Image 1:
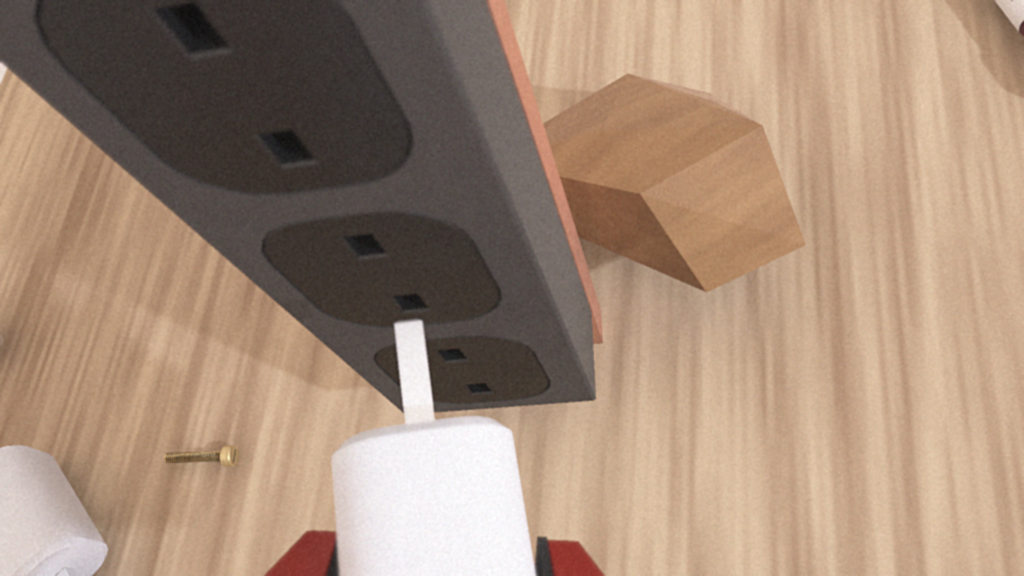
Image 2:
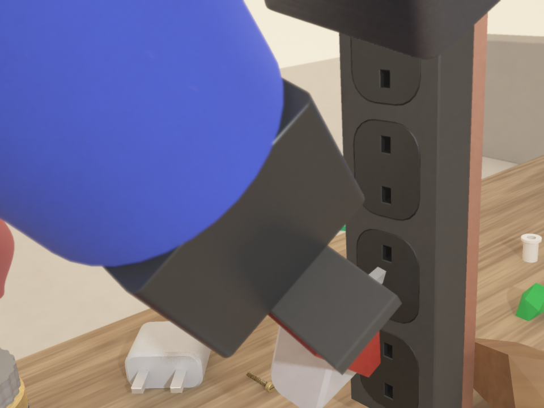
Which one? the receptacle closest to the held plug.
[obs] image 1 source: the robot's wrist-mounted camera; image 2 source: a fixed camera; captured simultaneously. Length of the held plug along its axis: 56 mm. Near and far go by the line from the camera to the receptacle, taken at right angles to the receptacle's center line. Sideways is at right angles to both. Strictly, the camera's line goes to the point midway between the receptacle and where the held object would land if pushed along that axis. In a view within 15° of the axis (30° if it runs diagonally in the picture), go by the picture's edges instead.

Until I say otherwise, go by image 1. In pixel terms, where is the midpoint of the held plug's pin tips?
(410, 353)

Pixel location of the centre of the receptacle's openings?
(388, 277)

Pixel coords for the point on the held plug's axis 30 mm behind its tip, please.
(432, 542)

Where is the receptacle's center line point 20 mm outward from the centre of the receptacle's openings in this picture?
(381, 391)

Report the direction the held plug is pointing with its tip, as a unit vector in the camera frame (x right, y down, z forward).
[-0.16, -0.90, 0.41]

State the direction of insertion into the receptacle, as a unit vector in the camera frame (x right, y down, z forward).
[-0.01, -0.90, 0.43]

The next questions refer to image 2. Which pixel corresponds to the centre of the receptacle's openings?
(386, 276)

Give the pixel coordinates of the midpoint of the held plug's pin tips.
(375, 294)

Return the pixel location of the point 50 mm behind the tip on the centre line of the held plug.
(308, 354)

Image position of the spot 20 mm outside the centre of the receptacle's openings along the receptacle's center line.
(358, 293)

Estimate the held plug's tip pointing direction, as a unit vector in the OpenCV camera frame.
[0.61, -0.35, 0.71]

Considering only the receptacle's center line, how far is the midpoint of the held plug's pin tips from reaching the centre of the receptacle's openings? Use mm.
13.1 mm

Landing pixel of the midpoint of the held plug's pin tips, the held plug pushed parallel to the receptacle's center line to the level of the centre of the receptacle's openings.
(393, 283)

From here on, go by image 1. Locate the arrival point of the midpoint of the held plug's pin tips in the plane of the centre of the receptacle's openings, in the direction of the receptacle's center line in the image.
(413, 281)

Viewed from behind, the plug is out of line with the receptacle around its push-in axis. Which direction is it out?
Clockwise

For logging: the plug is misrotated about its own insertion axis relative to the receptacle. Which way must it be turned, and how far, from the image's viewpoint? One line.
counterclockwise 17 degrees

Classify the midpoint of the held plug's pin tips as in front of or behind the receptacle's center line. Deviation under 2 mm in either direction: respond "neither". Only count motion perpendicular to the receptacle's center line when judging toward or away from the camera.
neither

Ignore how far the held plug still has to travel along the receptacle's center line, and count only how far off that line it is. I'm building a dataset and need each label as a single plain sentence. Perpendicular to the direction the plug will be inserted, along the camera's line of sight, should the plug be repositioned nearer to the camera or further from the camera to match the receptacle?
It should be repositioned nearer to the camera.

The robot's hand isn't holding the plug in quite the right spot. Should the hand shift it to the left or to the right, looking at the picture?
It should shift it to the left.

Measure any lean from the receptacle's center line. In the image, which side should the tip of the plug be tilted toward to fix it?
Right

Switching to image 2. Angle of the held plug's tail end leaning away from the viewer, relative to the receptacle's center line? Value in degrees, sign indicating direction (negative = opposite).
-5

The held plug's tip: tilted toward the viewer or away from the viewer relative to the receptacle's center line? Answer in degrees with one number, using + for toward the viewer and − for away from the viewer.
-5
